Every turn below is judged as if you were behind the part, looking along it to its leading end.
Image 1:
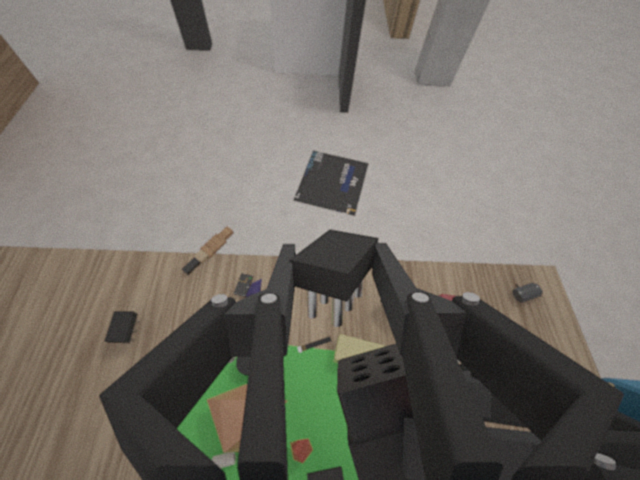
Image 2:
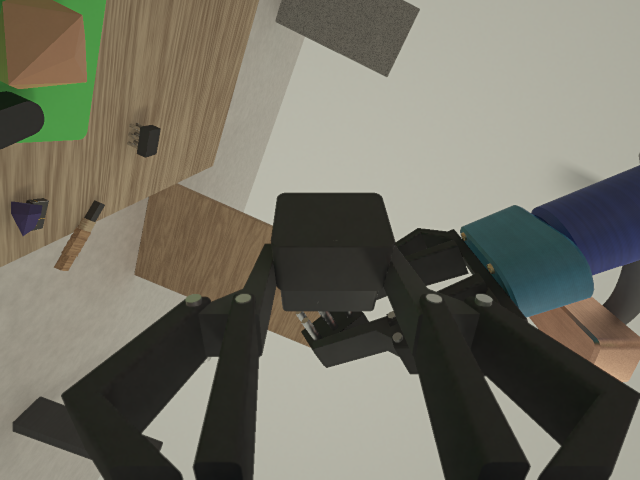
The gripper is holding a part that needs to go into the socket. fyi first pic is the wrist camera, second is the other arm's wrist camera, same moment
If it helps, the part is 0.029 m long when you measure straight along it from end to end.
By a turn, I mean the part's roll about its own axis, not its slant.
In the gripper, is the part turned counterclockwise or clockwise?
Clockwise
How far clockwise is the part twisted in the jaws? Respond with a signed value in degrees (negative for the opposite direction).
28
